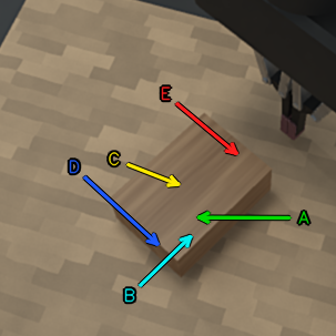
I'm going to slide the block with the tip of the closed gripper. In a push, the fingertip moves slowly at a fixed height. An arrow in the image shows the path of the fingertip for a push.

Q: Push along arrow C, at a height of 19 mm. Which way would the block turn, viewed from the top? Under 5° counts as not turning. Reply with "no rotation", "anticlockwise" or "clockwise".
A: no rotation
